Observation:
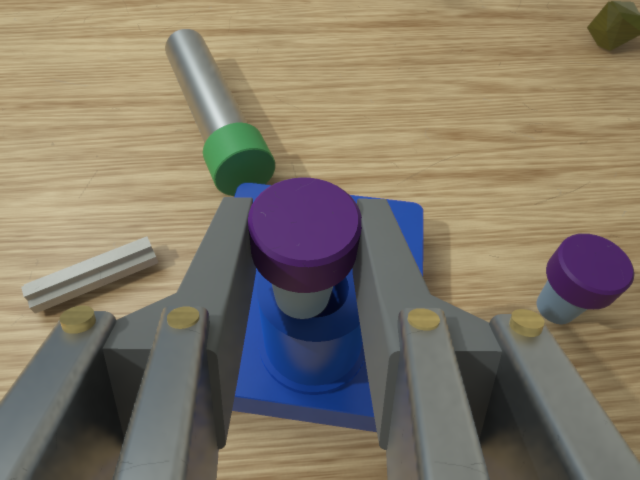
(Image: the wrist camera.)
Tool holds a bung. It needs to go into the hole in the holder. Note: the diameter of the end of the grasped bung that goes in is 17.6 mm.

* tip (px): [302, 294]
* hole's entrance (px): [315, 287]
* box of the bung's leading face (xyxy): [274, 271, 329, 318]
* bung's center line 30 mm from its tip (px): [305, 225]
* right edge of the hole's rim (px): [348, 287]
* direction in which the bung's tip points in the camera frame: [-0.04, 0.59, 0.80]
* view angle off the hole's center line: 30°
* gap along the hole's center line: 1.6 mm
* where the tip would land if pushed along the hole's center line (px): [302, 297]
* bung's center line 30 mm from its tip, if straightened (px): [302, 227]
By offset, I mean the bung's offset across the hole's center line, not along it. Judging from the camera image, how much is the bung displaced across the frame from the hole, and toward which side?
3.6 mm toward the left
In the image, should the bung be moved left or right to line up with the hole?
Right
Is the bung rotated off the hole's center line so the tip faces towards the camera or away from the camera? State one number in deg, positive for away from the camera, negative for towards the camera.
-1
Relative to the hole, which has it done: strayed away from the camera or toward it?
toward
